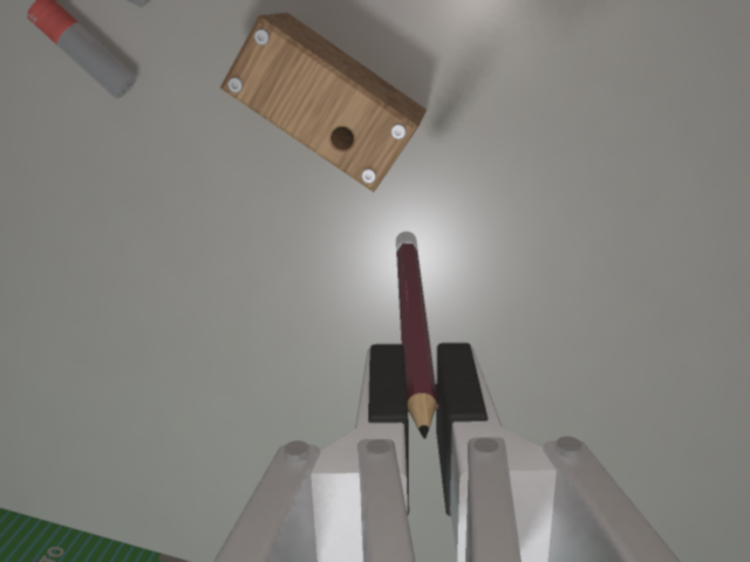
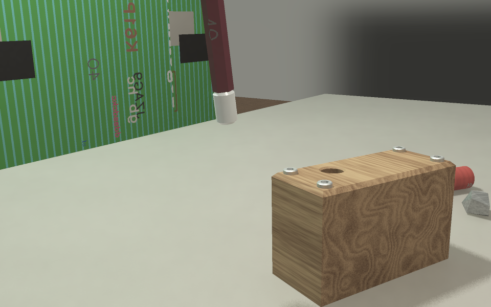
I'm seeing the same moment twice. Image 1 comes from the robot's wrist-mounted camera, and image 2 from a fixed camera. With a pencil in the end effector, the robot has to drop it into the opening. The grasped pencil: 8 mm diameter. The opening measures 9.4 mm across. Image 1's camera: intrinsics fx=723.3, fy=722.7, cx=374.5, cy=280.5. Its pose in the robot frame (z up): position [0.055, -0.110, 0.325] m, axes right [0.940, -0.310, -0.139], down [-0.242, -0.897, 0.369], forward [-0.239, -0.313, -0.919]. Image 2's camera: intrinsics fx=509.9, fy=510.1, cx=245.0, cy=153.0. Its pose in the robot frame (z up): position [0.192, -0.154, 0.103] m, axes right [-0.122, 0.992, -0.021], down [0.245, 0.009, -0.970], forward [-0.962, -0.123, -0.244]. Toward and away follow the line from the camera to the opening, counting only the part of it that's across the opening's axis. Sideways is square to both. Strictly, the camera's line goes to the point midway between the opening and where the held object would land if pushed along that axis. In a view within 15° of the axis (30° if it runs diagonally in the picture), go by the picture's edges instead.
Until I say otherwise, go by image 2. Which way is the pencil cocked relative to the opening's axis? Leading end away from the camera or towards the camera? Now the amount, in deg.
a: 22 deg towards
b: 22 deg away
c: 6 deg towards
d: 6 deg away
d
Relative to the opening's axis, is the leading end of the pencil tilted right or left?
right
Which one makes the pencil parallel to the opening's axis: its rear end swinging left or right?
right
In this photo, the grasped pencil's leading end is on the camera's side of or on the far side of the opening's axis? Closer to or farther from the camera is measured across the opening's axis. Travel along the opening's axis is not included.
camera's side
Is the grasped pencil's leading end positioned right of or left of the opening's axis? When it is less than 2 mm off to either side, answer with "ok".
left
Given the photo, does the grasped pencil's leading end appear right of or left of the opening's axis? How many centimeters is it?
left, 4.11 cm
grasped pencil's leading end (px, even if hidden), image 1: (406, 240)
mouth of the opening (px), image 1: (342, 138)
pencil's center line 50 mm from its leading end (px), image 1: (411, 296)
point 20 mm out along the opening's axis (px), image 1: (332, 148)
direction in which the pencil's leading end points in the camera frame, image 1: [0.01, -0.40, 0.92]
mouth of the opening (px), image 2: (332, 169)
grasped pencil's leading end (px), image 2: (227, 122)
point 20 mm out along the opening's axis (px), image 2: (333, 121)
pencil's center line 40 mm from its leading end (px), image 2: (213, 13)
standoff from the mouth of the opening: 2.27 cm
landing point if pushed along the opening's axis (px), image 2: (229, 179)
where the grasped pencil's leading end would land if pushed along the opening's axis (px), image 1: (411, 222)
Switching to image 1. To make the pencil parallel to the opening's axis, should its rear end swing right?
no
